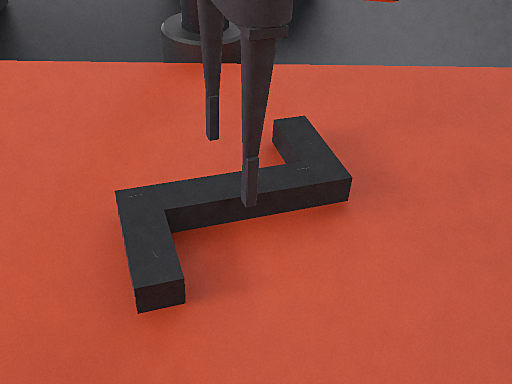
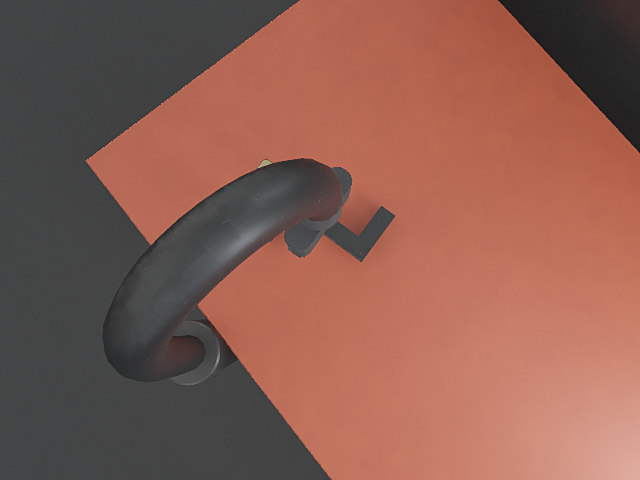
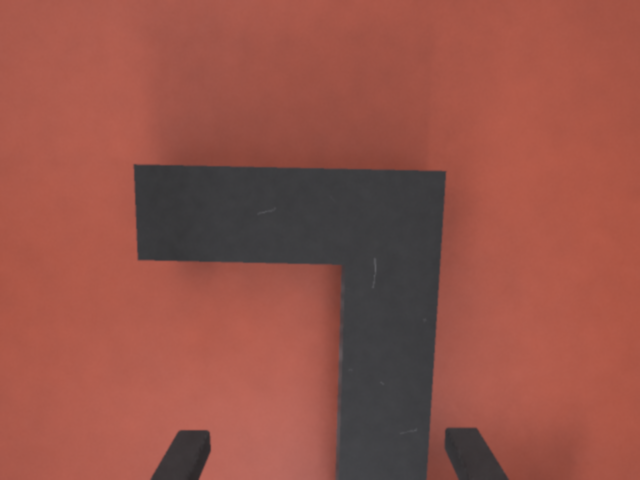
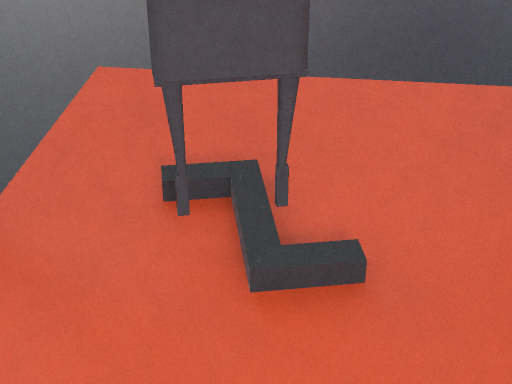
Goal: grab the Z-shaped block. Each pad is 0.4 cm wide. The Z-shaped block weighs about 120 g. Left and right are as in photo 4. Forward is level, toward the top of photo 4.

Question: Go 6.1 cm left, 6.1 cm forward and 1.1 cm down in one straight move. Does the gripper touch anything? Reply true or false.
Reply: true
